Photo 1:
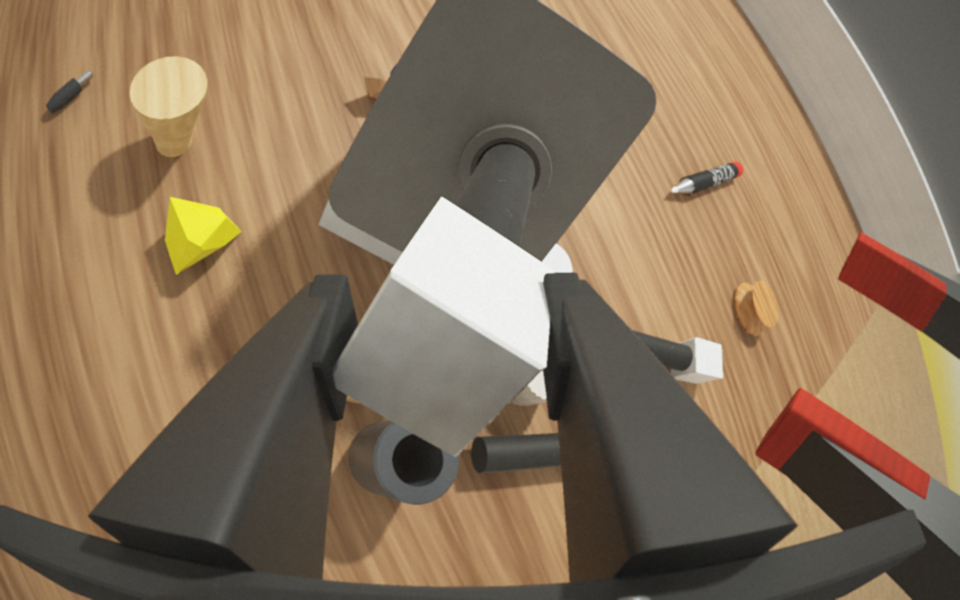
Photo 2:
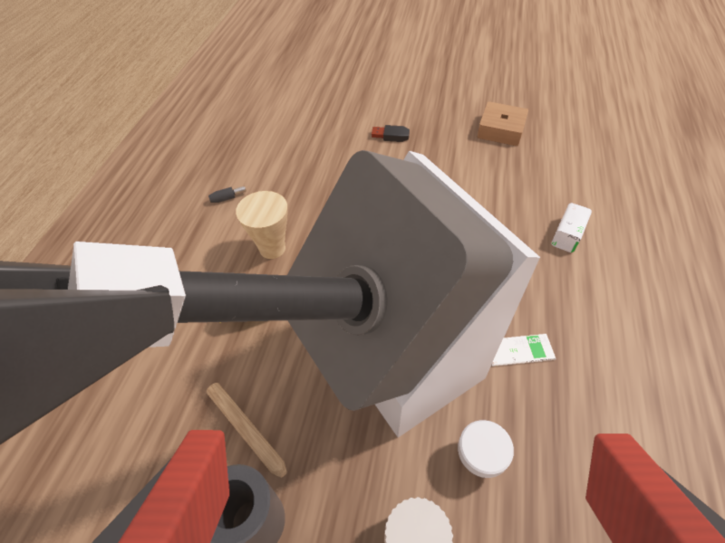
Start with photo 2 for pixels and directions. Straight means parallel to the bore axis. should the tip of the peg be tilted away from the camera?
yes
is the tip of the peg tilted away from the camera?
no
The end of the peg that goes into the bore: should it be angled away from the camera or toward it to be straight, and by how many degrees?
Away from the camera, 9°
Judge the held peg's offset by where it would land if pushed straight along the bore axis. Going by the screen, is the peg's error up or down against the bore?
The error is up on the screen.
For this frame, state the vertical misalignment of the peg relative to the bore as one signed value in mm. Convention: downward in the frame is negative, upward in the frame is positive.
+0.9 mm
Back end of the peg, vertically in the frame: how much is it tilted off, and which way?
4°, up
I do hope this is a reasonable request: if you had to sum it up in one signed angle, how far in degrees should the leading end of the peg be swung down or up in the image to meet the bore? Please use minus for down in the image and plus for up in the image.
+4°
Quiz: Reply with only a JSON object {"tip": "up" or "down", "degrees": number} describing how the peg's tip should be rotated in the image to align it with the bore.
{"tip": "up", "degrees": 4}
